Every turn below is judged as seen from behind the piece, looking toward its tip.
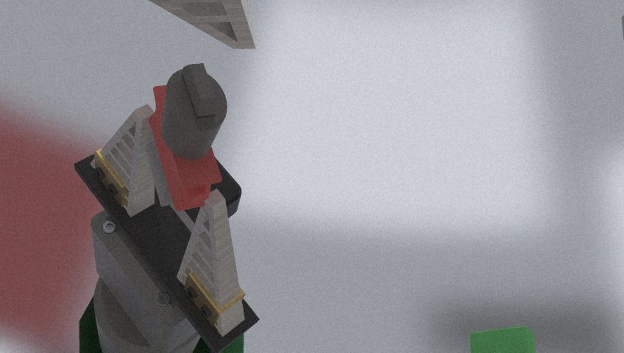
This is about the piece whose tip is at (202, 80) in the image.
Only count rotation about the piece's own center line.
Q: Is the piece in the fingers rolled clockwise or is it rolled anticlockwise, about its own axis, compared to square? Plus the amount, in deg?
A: anticlockwise, 20°

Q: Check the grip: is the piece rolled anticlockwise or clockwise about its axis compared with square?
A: anticlockwise
